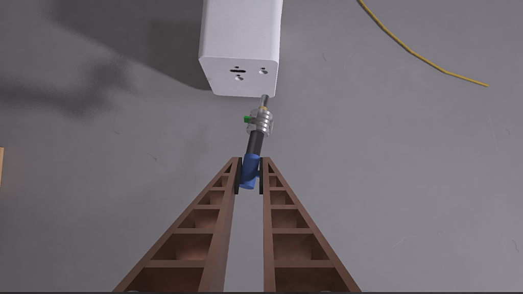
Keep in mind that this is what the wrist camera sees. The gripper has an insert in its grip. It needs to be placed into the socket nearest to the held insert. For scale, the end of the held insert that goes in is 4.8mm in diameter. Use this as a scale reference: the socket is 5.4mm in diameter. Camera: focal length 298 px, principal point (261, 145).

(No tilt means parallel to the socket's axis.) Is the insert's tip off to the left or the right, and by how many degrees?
The right, 8°
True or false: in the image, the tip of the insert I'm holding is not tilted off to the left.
True
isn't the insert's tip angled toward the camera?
no
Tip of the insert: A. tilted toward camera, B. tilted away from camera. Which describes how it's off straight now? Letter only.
B
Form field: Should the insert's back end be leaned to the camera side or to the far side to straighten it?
The back end should be leaned 12° to the far side.
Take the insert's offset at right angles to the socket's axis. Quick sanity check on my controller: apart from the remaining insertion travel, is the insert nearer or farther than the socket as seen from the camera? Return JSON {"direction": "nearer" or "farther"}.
{"direction": "nearer"}
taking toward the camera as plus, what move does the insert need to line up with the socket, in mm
-4.4 mm
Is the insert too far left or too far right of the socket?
right
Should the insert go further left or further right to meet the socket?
left
